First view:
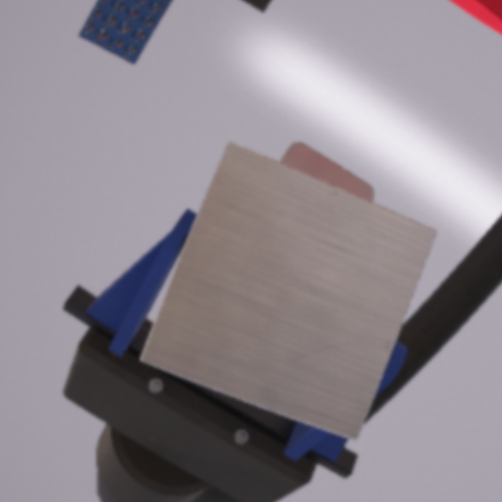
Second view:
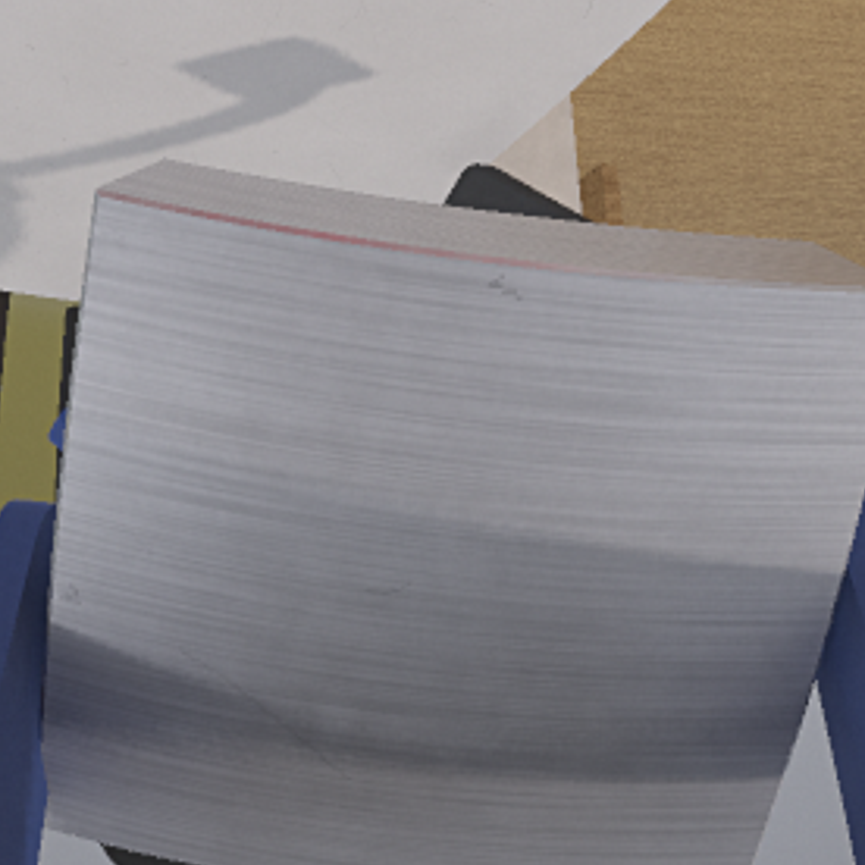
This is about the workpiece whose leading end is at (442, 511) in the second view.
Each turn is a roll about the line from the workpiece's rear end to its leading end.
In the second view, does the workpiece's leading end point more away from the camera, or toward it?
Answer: Away
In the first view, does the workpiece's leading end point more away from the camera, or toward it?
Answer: Toward
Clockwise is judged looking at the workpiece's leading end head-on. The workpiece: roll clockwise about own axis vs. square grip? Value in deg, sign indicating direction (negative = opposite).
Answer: -10
